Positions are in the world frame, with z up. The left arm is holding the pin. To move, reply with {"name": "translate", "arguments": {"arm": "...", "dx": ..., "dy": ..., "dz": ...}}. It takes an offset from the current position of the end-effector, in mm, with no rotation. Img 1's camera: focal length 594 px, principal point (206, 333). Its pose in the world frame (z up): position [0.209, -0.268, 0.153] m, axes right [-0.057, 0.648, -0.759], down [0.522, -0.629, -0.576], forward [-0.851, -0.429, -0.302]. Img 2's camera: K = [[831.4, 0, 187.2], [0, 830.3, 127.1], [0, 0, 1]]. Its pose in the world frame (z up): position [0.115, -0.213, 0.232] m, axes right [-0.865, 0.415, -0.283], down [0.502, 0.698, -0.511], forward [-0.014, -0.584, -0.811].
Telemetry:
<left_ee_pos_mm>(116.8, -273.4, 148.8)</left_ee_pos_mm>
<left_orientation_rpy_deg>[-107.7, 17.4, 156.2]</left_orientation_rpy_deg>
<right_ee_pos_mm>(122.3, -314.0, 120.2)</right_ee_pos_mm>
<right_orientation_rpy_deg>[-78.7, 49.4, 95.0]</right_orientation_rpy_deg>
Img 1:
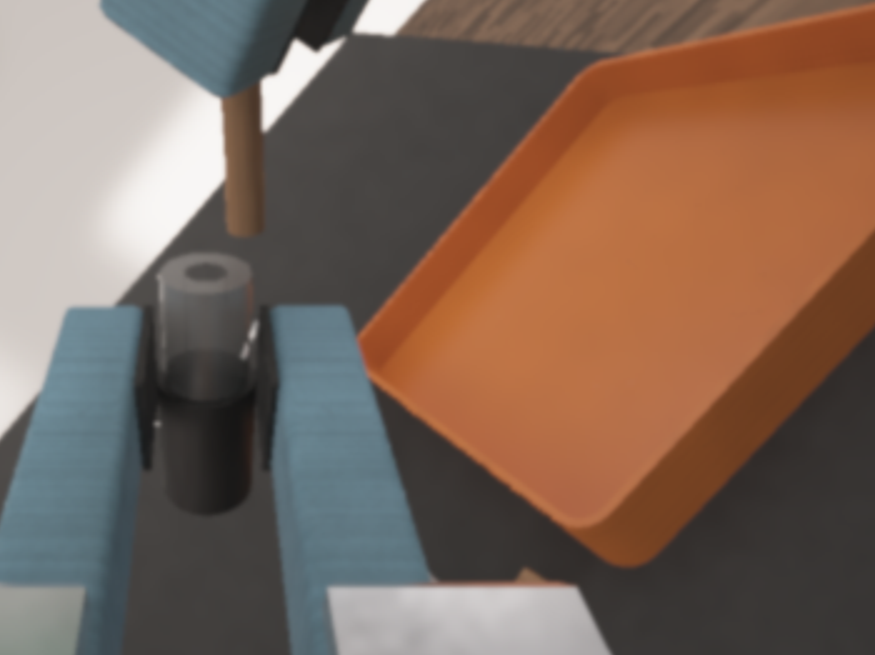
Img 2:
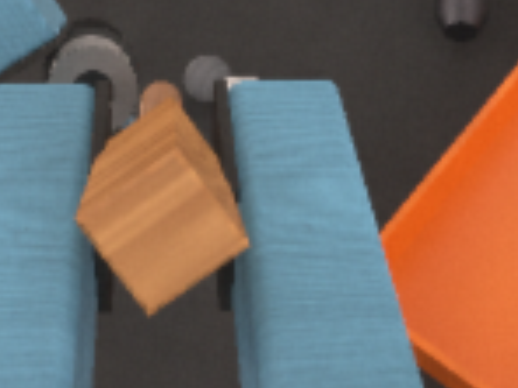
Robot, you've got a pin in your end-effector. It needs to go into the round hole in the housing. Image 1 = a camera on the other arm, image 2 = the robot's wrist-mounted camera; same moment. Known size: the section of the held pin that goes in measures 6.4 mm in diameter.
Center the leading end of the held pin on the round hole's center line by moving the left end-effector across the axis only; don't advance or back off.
{"name": "translate", "arguments": {"arm": "left", "dx": 8.7, "dy": -4.2, "dz": 4.8}}

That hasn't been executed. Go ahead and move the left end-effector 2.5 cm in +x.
{"name": "translate", "arguments": {"arm": "left", "dx": 25.0, "dy": 0.0, "dz": 0.0}}

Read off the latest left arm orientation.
[-107.7, 17.4, 156.2]
